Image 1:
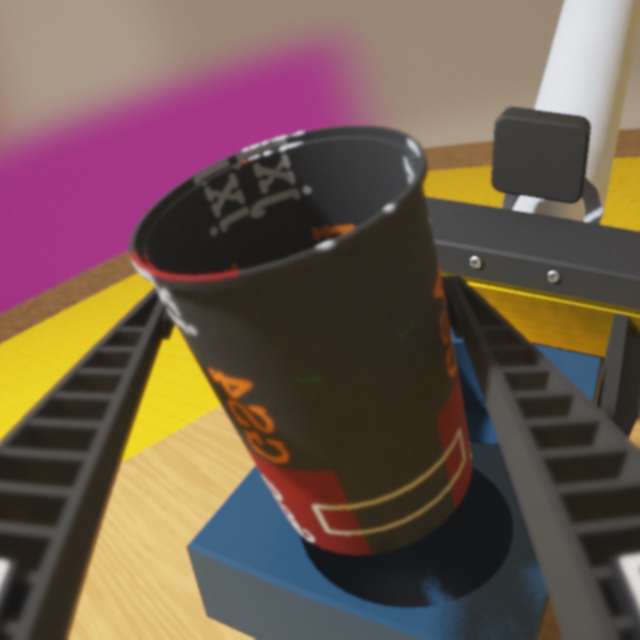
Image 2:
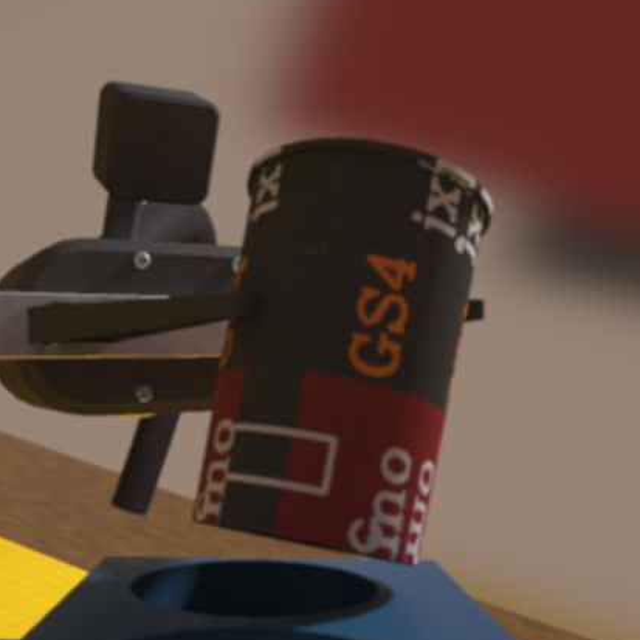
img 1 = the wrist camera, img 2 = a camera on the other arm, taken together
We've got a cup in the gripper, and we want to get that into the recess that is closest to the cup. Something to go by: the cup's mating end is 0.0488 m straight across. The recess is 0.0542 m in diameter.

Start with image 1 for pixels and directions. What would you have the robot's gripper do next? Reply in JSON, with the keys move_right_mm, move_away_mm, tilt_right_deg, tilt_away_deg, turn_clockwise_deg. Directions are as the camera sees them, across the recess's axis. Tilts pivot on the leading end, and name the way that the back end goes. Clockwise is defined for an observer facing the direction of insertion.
{"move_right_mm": 8.7, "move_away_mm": -6.9, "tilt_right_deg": 14, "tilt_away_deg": 7, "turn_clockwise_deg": 0}
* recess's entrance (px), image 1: (407, 520)
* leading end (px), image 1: (374, 472)
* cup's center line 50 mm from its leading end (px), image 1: (318, 317)
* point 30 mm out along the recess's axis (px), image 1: (413, 431)
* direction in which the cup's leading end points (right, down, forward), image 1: [0.28, 0.81, 0.52]
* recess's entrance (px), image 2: (254, 584)
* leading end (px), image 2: (303, 543)
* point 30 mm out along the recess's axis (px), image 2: (255, 447)
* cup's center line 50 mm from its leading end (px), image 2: (344, 322)
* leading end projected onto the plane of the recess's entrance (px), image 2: (302, 588)
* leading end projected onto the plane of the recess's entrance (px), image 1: (374, 499)

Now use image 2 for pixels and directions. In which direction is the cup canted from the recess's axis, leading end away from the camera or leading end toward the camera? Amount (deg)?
toward, 11°

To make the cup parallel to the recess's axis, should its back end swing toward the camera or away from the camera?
toward
